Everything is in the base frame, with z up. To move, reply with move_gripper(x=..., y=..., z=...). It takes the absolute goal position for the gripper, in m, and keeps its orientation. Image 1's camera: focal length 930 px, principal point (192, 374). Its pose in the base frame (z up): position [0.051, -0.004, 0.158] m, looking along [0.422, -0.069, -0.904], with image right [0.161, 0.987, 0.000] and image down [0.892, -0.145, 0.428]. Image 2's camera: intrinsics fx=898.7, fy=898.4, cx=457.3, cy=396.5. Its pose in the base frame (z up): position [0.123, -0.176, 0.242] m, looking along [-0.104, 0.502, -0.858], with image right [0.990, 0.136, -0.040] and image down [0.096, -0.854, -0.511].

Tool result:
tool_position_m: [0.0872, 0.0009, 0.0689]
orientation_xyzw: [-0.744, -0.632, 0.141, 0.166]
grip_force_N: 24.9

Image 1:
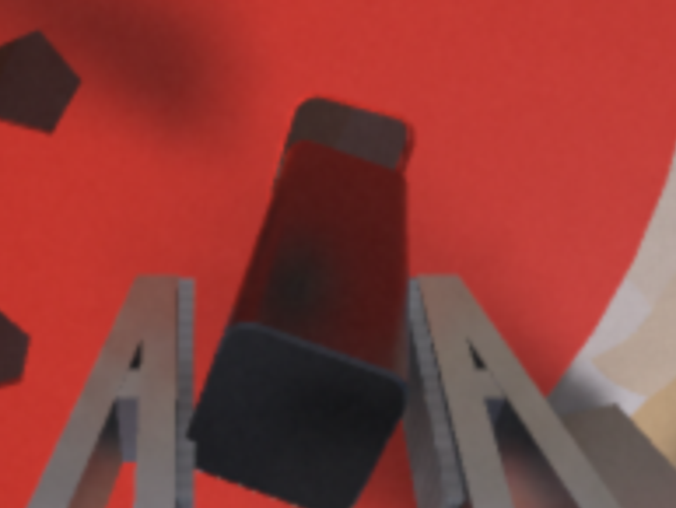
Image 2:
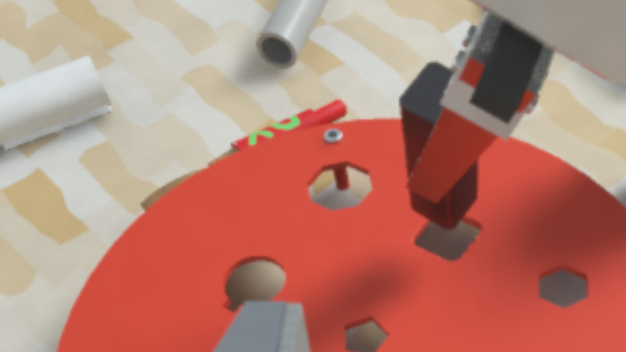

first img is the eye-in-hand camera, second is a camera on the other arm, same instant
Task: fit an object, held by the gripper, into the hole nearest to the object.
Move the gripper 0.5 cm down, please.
move_gripper(x=0.0872, y=0.0009, z=0.0639)
